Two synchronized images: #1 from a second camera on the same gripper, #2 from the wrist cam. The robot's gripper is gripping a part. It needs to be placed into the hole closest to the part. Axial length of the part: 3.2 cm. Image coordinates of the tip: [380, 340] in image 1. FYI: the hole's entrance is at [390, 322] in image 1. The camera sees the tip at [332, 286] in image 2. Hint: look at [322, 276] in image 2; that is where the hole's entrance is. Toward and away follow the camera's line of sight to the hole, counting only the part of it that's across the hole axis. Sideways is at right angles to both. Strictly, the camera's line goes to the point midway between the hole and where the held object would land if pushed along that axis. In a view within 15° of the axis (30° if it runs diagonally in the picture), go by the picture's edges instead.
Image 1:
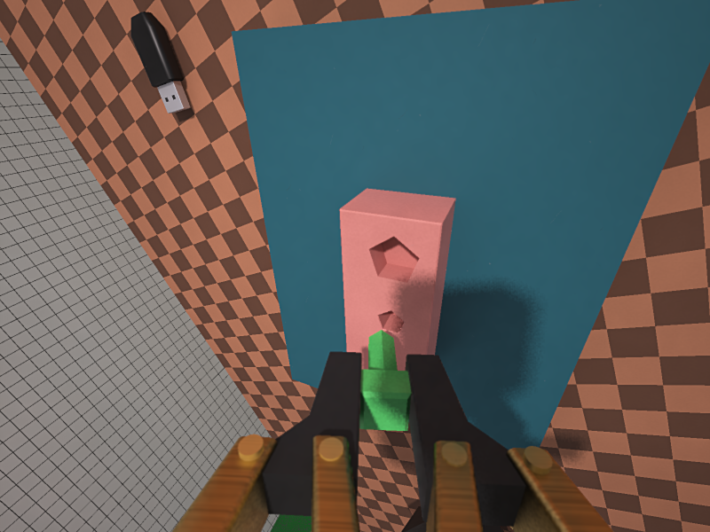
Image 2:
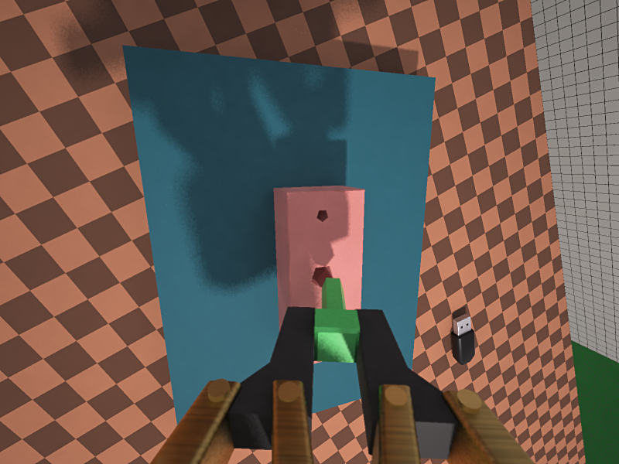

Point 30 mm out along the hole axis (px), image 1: [357, 384]
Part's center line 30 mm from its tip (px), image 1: [384, 408]
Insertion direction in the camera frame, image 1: [0.41, -0.47, 0.78]
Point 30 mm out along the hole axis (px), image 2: [357, 309]
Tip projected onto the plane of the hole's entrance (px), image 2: [322, 276]
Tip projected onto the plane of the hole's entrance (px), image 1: [390, 322]

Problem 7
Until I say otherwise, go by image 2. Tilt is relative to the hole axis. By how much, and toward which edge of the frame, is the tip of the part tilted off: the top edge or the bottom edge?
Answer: 22° toward the top edge

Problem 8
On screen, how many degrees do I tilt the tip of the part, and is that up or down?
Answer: 22°, down

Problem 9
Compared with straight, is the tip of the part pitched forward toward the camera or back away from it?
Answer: The tip is pitched back away from the camera.
